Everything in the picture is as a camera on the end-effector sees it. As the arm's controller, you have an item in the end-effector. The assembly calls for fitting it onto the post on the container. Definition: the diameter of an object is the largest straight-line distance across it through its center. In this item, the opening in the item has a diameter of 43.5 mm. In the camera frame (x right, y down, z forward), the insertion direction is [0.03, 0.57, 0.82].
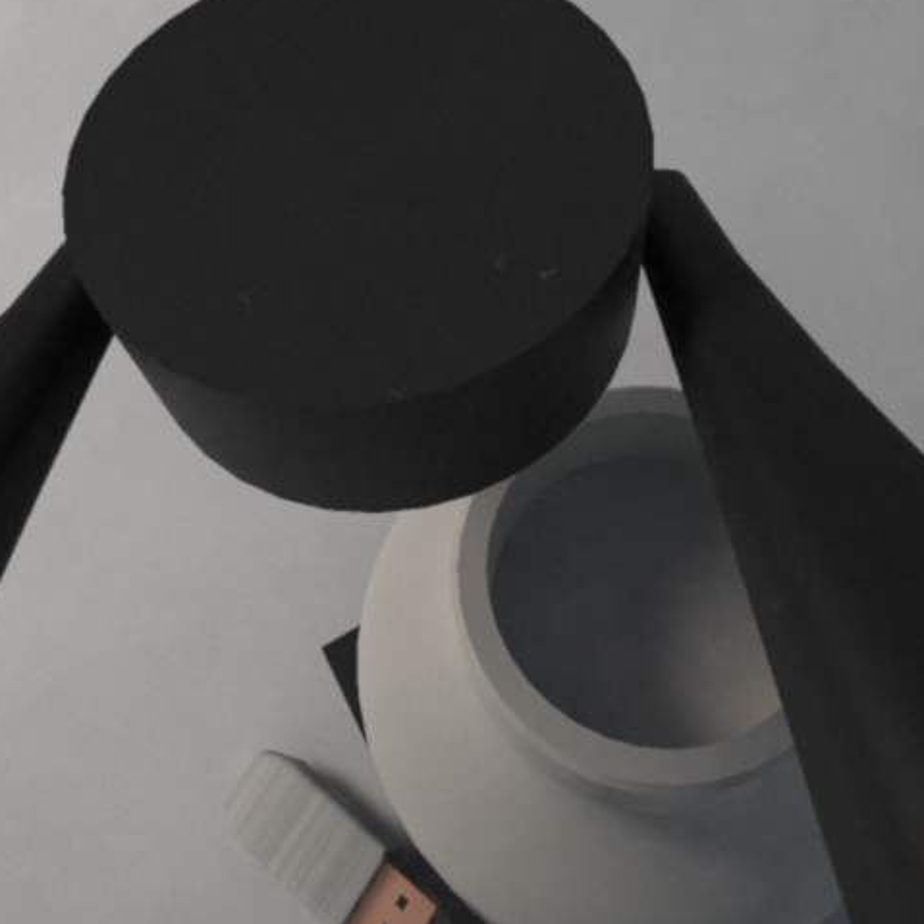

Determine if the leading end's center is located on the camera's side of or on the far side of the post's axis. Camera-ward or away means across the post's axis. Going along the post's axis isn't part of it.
far side
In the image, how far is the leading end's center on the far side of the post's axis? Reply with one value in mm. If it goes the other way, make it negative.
+21.9
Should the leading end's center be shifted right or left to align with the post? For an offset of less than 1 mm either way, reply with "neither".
right
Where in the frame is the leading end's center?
(390, 279)
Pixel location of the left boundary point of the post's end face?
(457, 569)
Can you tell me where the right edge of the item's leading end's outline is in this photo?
(635, 271)
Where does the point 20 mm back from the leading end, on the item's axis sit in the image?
(359, 147)
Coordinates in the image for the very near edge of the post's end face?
(677, 784)
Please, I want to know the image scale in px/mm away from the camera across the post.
9.5
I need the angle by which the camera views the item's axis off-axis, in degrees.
34°
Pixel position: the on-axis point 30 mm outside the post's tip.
(690, 440)
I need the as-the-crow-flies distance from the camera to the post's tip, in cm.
11.3 cm
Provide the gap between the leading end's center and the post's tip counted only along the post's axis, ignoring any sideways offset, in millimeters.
21.9 mm
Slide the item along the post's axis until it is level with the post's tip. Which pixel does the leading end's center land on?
(413, 384)
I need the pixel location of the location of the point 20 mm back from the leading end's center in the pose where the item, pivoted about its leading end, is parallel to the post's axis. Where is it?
(361, 144)
